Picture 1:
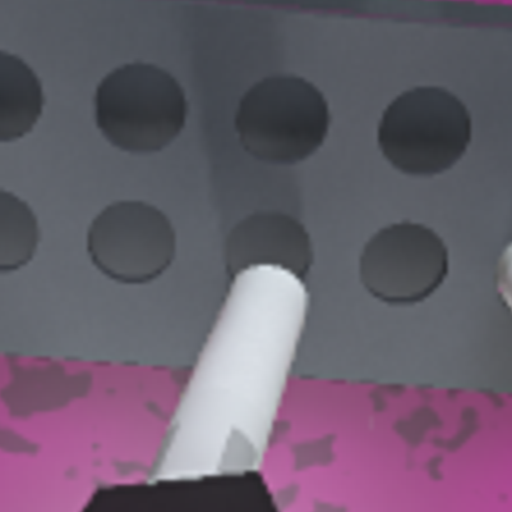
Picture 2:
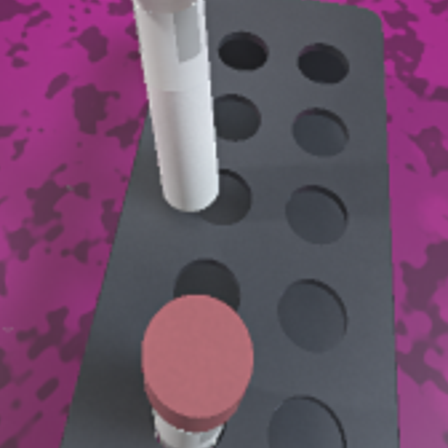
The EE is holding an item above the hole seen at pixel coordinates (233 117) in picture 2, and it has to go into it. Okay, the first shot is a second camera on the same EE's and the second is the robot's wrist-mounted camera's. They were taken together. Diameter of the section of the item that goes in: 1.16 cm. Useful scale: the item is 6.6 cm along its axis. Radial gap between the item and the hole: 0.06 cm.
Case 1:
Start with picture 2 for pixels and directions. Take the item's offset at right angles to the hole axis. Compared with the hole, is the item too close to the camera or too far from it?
Too close
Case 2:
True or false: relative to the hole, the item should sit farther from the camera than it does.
True
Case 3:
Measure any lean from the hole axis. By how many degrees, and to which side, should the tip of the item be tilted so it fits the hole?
8° to the left
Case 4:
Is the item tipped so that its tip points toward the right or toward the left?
Its tip points toward the right.
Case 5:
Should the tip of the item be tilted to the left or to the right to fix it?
The tip should be tilted to the left.
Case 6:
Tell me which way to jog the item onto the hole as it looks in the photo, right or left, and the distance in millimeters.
Right, 7.2 millimeters
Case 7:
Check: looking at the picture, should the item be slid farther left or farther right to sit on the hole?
Farther right
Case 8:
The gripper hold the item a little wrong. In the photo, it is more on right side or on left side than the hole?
Left side
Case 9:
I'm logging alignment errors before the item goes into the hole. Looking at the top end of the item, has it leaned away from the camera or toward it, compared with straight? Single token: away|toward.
away
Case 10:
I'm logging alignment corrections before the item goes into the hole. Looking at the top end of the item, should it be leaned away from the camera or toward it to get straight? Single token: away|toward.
toward
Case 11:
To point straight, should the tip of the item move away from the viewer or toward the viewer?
away
